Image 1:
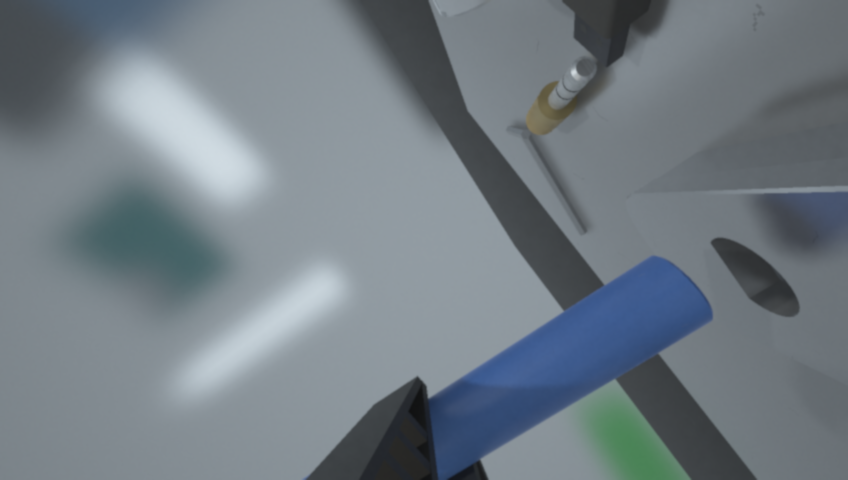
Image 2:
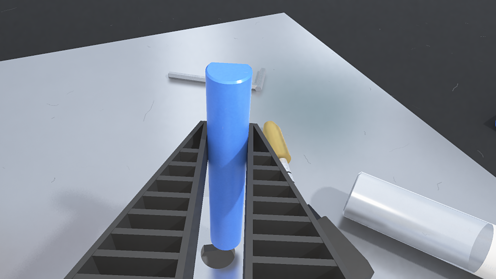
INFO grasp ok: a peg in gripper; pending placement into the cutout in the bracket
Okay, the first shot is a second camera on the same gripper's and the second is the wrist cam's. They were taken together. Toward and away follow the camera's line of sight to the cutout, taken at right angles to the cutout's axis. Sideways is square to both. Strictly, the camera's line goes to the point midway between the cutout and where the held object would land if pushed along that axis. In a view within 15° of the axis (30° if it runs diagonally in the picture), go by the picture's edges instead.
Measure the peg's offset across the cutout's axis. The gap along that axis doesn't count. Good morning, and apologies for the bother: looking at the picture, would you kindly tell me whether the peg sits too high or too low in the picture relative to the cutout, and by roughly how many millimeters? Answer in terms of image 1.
Too high, by 4 mm
